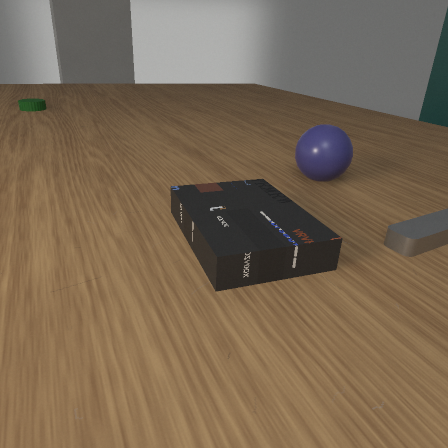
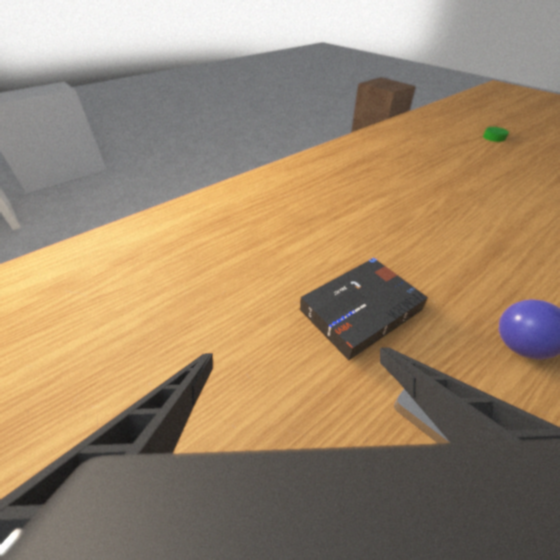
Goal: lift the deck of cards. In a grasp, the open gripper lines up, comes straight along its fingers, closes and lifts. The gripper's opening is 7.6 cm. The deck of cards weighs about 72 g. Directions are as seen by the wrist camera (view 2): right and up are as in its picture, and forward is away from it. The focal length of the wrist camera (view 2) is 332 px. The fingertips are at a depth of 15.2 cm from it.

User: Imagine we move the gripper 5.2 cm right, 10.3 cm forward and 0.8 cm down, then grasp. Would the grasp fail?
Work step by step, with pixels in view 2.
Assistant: Open fingertips: (308, 338) and (406, 334)
Their height above the table: 1.1 cm
Way in: clear.
The fingers overlap it by 1.4 cm from their tips.
They meet a corner or a slope.
That's too steep for friction to hold.
Answer: Yes

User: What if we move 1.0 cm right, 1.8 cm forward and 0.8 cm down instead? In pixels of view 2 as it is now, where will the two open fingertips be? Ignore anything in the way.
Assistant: (240, 367) and (388, 362)

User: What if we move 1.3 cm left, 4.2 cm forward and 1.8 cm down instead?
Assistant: (204, 373) and (335, 369)

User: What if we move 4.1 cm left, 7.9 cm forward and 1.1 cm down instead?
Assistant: (177, 349) and (287, 346)

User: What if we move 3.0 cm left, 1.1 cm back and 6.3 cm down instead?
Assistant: (136, 516) and (316, 508)

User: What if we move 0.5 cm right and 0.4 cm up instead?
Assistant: (224, 352) and (390, 347)

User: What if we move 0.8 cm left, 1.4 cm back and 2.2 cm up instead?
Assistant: (185, 316) and (369, 311)

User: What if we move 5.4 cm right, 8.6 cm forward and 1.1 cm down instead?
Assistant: (313, 347) and (418, 344)

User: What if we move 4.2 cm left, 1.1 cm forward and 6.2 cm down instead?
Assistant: (132, 482) and (288, 476)
